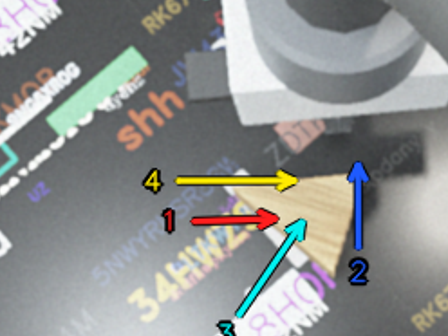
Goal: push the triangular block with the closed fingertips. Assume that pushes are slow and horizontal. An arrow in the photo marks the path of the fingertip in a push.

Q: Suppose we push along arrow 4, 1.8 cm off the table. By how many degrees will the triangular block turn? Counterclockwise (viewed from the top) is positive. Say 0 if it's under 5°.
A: 0
